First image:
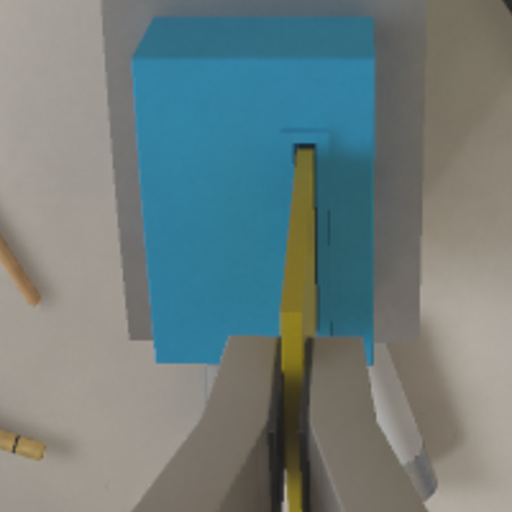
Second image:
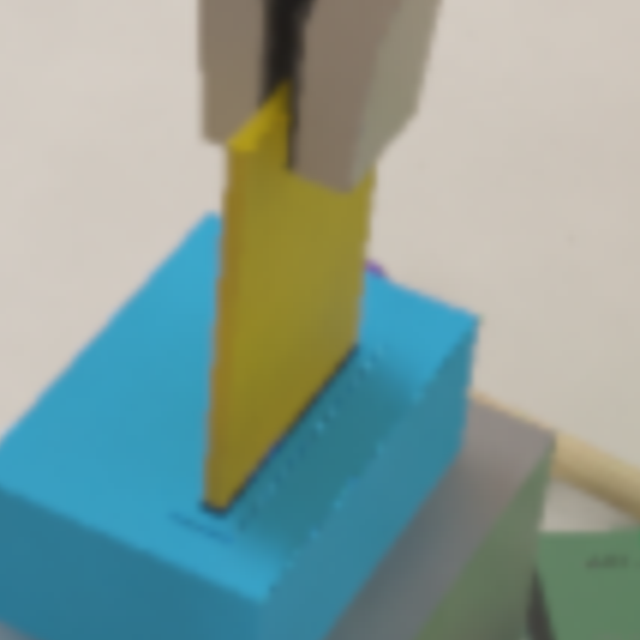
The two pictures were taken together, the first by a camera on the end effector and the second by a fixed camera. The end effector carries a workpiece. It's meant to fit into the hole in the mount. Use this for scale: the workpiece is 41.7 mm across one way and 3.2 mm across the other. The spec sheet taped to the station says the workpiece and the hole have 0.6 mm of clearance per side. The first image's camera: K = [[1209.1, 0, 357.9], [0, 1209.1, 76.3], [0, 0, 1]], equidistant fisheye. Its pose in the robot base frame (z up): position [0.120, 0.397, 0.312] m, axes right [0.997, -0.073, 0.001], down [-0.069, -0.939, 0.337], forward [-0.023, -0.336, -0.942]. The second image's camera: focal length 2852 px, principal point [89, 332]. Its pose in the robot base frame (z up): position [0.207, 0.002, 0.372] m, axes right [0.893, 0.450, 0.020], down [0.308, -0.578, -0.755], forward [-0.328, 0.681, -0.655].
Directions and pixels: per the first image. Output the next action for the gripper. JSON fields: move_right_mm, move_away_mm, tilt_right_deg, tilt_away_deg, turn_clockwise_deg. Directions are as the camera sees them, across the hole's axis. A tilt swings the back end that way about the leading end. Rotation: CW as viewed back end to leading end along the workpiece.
{"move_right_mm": -0.2, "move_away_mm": -0.1, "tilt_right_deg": 0, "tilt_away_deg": 0, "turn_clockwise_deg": 0}
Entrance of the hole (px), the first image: [306, 240]
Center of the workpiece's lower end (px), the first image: [306, 244]
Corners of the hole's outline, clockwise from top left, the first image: [293, 143], [315, 143], [318, 330], [297, 330]
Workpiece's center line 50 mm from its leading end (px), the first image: [297, 384]
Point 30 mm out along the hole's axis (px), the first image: [300, 317]
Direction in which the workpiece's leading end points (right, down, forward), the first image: [-0.01, -0.34, 0.94]
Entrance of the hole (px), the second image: [281, 424]
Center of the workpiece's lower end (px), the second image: [282, 417]
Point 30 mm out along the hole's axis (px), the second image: [295, 261]
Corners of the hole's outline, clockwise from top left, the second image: [336, 334], [362, 345], [222, 520], [194, 508]
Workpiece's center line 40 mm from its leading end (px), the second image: [302, 196]
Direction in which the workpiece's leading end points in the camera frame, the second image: [-0.02, 0.75, 0.66]
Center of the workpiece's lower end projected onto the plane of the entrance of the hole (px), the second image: [281, 424]
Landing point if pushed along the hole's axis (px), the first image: [307, 241]
